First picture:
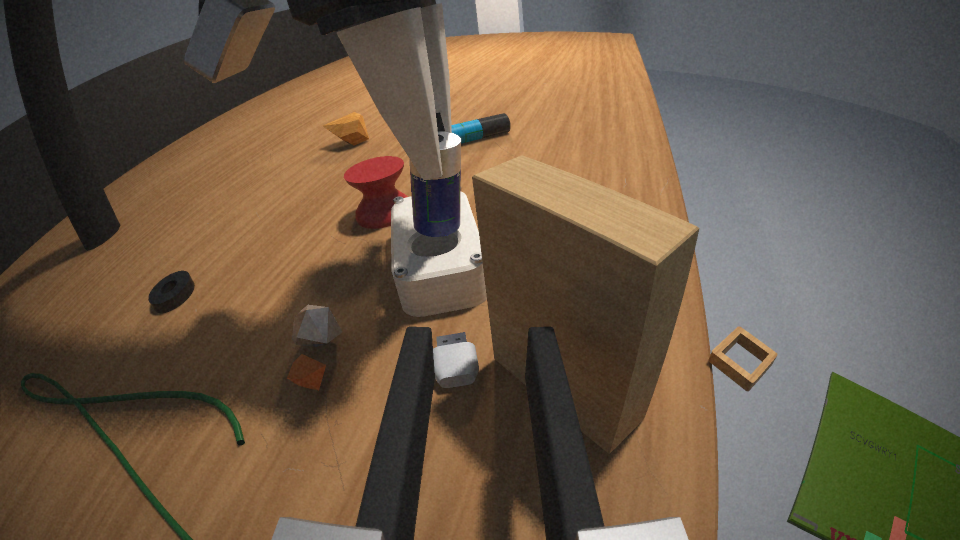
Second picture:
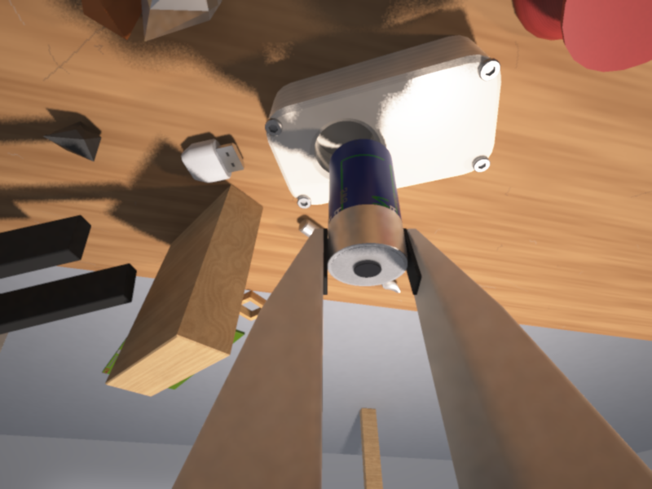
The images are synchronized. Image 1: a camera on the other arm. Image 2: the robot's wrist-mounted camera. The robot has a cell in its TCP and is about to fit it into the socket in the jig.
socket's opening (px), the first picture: (434, 240)
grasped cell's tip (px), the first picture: (436, 224)
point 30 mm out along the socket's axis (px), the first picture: (424, 192)
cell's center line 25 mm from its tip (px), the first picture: (435, 184)
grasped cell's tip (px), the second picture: (360, 164)
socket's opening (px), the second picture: (345, 153)
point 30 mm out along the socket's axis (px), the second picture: (348, 196)
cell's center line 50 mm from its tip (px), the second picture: (367, 267)
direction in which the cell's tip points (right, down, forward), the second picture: [0.02, -0.81, 0.59]
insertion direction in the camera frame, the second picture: [0.01, -0.72, 0.69]
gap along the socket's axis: 6.5 mm
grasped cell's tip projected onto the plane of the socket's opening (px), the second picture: (359, 156)
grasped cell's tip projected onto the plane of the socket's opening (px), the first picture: (438, 234)
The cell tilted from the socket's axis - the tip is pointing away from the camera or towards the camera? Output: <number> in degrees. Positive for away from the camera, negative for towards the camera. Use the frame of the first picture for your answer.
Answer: 3
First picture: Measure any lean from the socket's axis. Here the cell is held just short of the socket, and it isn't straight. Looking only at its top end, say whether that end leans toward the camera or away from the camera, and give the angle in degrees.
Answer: Toward the camera, 3°
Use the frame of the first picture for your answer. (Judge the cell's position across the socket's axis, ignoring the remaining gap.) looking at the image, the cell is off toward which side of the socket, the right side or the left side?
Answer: the right side
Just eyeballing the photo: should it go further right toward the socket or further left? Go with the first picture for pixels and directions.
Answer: It should go further left.
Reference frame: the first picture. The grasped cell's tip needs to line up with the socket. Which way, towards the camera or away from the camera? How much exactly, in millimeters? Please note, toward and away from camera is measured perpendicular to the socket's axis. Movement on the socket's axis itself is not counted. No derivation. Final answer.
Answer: towards, 5.5 mm
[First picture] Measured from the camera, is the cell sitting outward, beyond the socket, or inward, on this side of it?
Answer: Outward
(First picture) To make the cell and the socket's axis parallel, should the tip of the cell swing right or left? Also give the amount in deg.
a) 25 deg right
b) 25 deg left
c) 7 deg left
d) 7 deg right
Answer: d
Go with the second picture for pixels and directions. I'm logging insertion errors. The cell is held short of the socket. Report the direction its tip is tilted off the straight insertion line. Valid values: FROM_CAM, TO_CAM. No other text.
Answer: TO_CAM
